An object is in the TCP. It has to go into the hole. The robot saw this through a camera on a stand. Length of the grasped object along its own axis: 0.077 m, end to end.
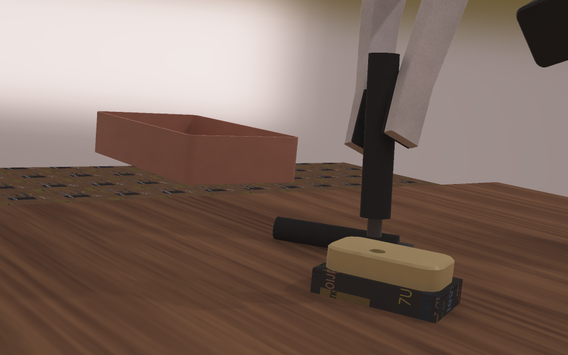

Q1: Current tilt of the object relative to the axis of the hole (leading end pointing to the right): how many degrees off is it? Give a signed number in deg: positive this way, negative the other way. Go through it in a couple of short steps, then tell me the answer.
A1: Leading end at (374, 236)
50 mm back along its center line: (380, 118)
If it were straight, that would be at (387, 119)
The difference has a component of 7.1 px to the left
At about 2.41 px/mm, that's 7.1 / 2.41 = 2.9 mm
Its rear end leans asin(2.9 / 50) = 3° that way, so its leading end points to the right
Answer: 3
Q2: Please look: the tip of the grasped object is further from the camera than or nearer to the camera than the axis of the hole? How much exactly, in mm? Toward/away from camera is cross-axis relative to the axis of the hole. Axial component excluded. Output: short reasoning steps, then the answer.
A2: Leading end at (374, 236), hole at (377, 250)
Gap along the axis ≈ 7.8 mm
Pushed straight in, it lands at (372, 254)
Its miss has a component of 3.8 px nearer to the camera
Scale that way ≈ 0.54 px/mm
Offset = 3.8 / 0.54 = 7.0 mm
Answer: nearer, 7.0 mm
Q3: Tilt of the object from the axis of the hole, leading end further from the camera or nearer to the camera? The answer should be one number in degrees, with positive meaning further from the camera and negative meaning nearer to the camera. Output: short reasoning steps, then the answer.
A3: If it were straight, the object would be seen about 78° from end-on
It's seen about 81° from end-on
Its rear end leans 81 - 78 = 3° further from the camera, so its leading end points nearer to the camera
Answer: -3
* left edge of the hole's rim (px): (369, 249)
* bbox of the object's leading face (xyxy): [366, 235, 381, 237]
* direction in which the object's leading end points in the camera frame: [-0.04, 1.00, 0.08]
